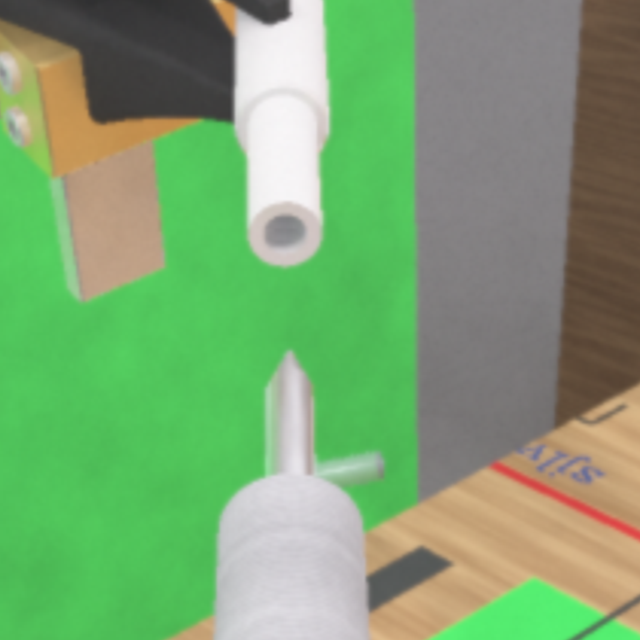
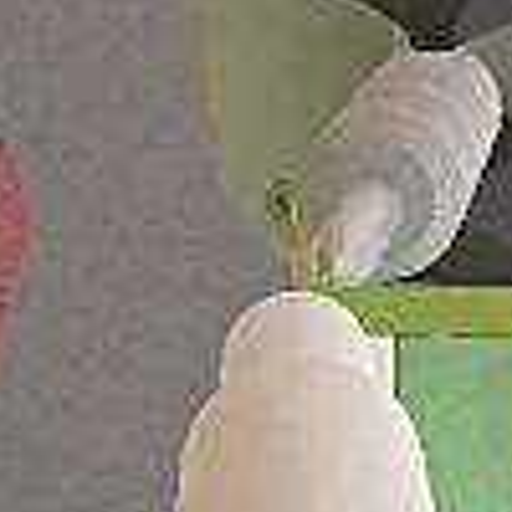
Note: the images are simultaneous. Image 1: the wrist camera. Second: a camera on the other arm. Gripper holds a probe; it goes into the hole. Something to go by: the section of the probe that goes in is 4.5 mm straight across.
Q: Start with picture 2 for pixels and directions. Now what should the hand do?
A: Tilt the probe's tail end 9° left, pivoting on its tip. Shift the probe 2.4 mm left. Then push it straight in.
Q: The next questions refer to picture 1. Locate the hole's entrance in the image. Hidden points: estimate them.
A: (285, 234)
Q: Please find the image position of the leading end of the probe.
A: (289, 354)
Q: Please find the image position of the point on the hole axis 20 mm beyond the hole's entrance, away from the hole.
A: (288, 355)
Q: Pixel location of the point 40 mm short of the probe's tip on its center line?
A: (291, 616)
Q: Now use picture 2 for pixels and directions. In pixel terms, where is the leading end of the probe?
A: (331, 274)
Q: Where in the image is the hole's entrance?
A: (296, 364)
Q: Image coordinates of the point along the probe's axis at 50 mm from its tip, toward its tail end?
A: (405, 154)
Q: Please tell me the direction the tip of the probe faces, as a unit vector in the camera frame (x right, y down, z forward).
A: [-0.13, 0.29, -0.95]
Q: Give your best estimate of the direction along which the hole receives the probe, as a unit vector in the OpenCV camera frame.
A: [0.02, 0.30, -0.95]
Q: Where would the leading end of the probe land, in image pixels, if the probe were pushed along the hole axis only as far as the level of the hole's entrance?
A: (342, 362)
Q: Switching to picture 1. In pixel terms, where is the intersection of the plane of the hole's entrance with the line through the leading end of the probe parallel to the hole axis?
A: (285, 214)
